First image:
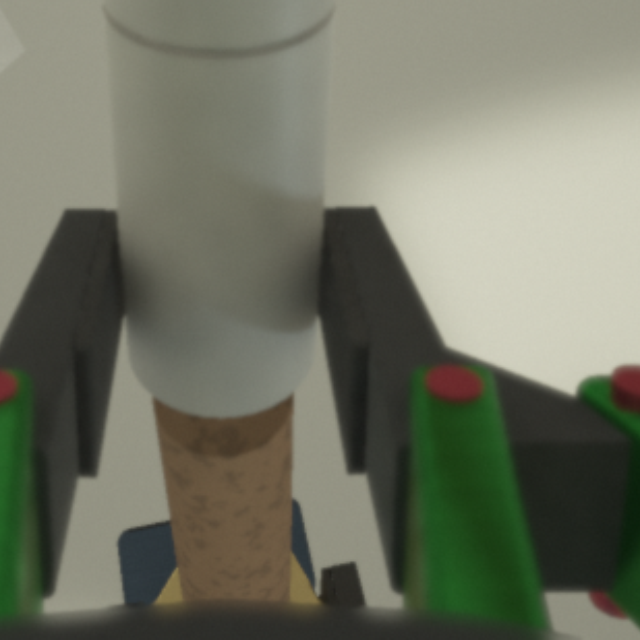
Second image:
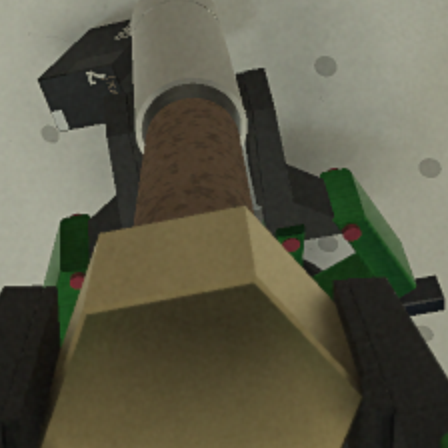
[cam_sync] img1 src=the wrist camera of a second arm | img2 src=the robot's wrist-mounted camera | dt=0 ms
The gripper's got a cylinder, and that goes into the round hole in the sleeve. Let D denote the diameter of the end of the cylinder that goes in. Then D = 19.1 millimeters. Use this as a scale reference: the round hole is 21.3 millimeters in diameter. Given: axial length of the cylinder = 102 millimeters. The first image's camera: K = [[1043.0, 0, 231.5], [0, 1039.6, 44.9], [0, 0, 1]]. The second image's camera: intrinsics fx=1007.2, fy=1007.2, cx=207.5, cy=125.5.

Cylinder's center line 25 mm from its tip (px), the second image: [193, 184]
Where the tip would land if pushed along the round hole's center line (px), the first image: [222, 326]
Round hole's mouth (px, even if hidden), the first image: [221, 341]
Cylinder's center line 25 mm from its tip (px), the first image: [228, 478]
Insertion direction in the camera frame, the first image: [0.00, -0.86, -0.51]
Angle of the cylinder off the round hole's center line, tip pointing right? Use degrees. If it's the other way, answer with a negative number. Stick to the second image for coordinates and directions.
2
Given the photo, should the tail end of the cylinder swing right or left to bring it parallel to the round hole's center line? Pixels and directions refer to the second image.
Right
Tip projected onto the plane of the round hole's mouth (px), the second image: [189, 118]
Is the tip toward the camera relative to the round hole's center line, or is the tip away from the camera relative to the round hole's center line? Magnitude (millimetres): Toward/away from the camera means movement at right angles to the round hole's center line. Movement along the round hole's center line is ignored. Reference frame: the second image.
Toward, 2.6 mm
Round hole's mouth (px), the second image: [191, 129]
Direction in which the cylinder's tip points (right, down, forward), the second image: [-0.02, -0.27, 0.96]
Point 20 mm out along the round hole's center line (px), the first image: [222, 446]
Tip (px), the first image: [222, 389]
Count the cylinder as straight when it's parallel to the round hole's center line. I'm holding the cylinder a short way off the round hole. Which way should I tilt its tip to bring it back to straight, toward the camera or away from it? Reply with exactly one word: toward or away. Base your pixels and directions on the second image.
toward
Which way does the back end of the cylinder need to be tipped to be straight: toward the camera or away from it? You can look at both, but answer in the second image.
The back end needs to be tipped away from the camera.
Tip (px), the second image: [192, 144]
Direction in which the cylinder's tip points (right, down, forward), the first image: [-0.03, -0.75, -0.66]
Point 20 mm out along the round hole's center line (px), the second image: [198, 174]
